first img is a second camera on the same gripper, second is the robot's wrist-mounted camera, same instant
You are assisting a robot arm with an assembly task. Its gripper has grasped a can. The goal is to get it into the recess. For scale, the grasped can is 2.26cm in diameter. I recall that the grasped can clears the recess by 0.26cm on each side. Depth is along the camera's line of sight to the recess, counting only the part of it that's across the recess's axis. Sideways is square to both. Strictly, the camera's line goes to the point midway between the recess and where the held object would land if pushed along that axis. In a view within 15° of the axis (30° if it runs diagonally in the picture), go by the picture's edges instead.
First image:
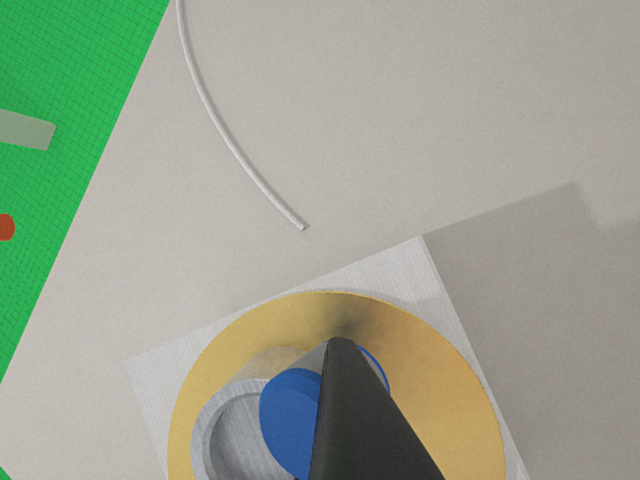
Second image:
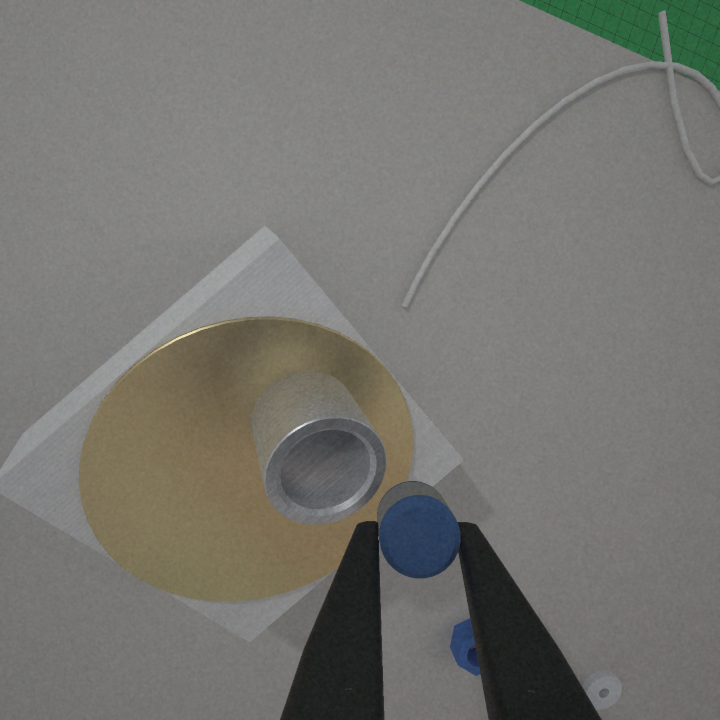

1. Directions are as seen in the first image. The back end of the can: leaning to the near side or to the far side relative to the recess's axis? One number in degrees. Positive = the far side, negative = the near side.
18

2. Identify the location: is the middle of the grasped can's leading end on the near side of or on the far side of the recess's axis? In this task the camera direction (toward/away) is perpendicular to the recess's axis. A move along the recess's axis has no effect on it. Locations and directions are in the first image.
Near side

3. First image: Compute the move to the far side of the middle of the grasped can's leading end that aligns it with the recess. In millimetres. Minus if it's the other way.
27

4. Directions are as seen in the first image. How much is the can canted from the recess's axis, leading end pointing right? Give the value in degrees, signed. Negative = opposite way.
21

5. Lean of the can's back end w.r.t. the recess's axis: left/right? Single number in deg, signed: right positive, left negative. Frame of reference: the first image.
-21

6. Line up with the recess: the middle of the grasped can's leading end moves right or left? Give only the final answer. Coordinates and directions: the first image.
Left
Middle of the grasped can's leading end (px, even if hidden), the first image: [349, 380]
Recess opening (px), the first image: [258, 452]
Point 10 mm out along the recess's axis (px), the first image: [246, 475]
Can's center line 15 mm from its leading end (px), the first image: [318, 413]
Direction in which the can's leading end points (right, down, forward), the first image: [0.51, -0.12, 0.85]
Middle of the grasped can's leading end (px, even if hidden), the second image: [411, 514]
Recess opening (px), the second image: [327, 473]
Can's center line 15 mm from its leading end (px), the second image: [417, 530]
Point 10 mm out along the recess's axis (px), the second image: [336, 493]
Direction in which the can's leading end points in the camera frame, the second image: [-0.01, 0.00, 1.00]
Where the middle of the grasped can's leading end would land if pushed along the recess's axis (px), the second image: [406, 506]
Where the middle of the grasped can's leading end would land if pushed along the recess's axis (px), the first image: [349, 374]

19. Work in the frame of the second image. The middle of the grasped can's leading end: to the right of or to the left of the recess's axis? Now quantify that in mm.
17 mm right

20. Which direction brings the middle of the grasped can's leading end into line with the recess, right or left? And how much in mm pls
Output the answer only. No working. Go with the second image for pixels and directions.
17 mm left
